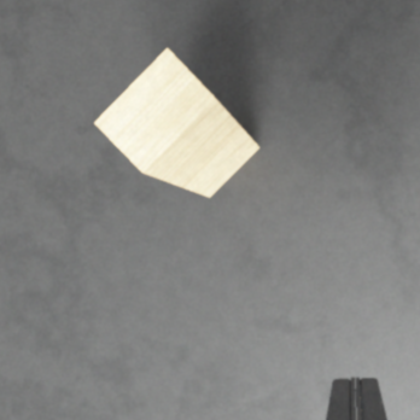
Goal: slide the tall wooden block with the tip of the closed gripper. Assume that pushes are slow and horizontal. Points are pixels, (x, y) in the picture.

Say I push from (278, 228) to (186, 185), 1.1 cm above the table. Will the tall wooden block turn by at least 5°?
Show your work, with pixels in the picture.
In the picture, it goes mostly left.
The center of mass is at (192, 137). Projected to the push's height, it's at (212, 151).
The push's line passes below the center of mass.
Pushing left, below the center of mass, turns it clockwise.
Answer: Yes.
